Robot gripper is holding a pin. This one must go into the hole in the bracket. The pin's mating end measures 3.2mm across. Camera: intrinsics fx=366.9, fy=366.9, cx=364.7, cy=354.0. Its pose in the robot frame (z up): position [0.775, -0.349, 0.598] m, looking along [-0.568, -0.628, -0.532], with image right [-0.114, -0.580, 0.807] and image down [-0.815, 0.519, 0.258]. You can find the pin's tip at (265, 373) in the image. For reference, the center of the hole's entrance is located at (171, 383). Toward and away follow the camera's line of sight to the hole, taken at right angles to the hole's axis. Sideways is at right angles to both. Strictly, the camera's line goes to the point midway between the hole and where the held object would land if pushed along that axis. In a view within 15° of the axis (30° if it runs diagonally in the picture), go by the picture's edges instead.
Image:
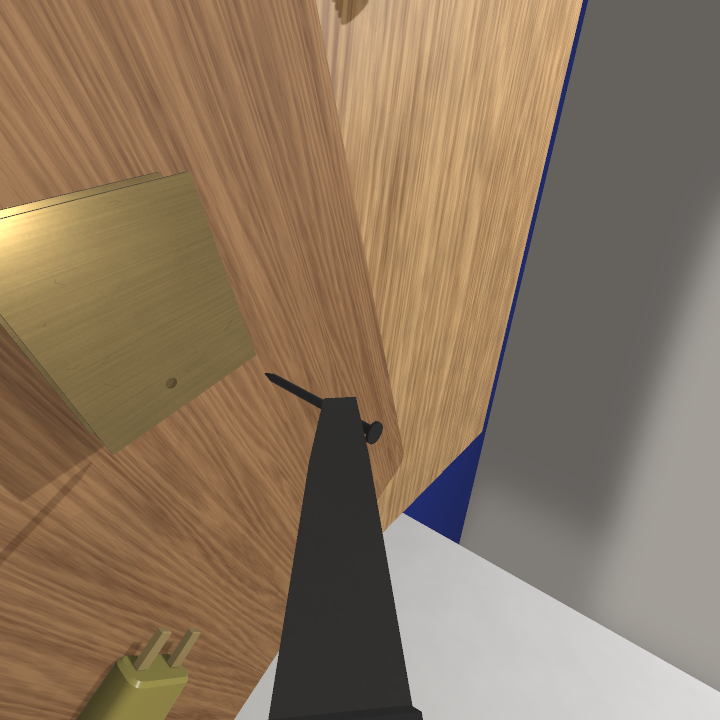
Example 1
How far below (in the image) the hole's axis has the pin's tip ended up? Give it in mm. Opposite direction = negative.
-18.5
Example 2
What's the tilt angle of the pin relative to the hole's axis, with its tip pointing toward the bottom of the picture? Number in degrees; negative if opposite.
-4
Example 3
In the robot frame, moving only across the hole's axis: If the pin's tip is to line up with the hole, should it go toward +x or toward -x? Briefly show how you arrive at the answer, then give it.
Move toward the bottom of the picture ≈ 18.5 mm, along [-0.53, 0.85, 0.00]
Move further from the camera ≈ -16.0 mm, along [-0.85, -0.53, 0.00]
x: 18.5 × -0.53 + -16.0 × -0.85 = 3.8 mm
=> +x
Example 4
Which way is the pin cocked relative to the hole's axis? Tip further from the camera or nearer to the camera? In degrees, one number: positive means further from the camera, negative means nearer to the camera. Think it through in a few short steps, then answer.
Tip at (265, 373)
50 mm back along its center line: (362, 426)
If it were straight, that would be at (370, 418)
The difference has a component of 3.7 px nearer to the camera
At about 1.55 px/mm, that's 3.7 / 1.55 = 2.4 mm
Its tail end leans asin(2.4 / 50) = 3° that way, so its tip points further from the camera
=> 3
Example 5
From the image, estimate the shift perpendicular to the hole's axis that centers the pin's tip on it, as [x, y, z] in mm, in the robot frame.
[3.6, 24.2, 0.0]
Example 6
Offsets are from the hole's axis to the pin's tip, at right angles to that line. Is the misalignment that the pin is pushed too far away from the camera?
Yes
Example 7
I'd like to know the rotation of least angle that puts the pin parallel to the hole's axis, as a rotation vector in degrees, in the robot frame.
[5, 0, 0]
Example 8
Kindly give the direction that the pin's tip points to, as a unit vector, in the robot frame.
[-0.01, -0.08, -1.00]
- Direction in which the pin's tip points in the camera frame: [-0.76, -0.29, 0.58]
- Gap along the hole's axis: 24.1 mm
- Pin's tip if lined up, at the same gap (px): (208, 404)
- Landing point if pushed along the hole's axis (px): (227, 357)
